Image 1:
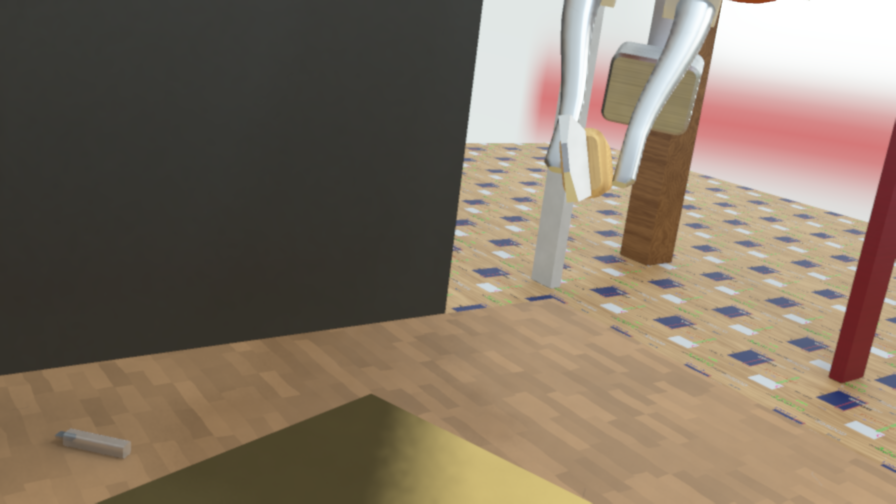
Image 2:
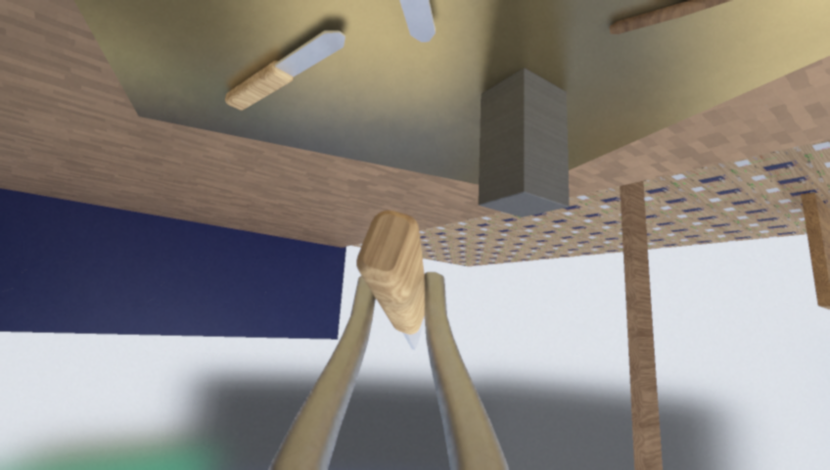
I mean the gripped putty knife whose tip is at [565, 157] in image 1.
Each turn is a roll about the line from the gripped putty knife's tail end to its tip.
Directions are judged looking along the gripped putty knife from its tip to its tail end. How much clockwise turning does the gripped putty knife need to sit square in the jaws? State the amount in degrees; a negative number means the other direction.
19

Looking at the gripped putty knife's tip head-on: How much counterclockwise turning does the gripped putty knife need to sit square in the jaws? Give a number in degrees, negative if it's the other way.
-19
